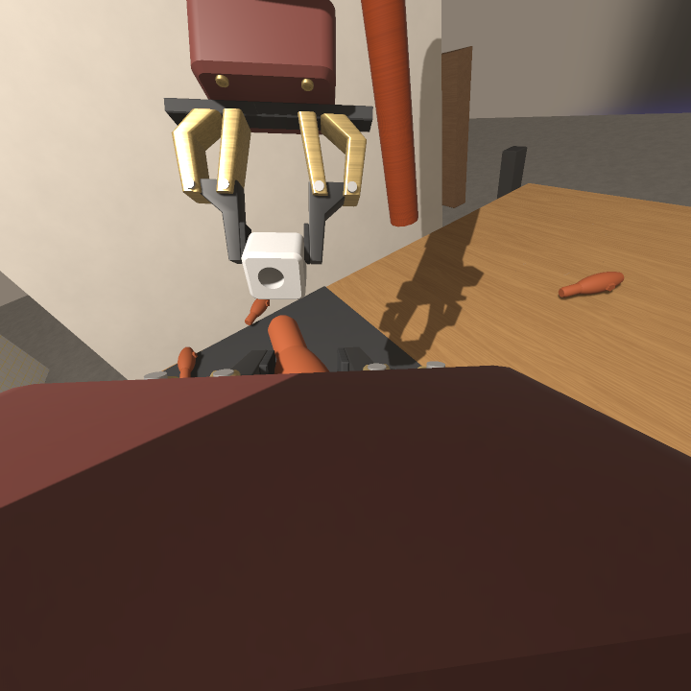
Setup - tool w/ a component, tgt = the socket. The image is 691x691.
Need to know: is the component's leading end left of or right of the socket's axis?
right
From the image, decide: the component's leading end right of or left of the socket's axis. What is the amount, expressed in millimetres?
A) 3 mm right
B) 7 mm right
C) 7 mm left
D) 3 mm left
B
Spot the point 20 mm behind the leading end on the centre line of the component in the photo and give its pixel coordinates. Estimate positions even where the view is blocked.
(294, 361)
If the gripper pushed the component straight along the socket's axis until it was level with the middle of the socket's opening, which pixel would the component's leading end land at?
(287, 277)
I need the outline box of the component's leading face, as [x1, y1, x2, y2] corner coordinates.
[269, 315, 292, 332]
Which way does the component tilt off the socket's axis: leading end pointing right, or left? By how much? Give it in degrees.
left, 18°
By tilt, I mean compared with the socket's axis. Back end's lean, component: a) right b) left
a
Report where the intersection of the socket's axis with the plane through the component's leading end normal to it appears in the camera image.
(261, 324)
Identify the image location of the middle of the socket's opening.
(271, 278)
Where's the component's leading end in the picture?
(281, 324)
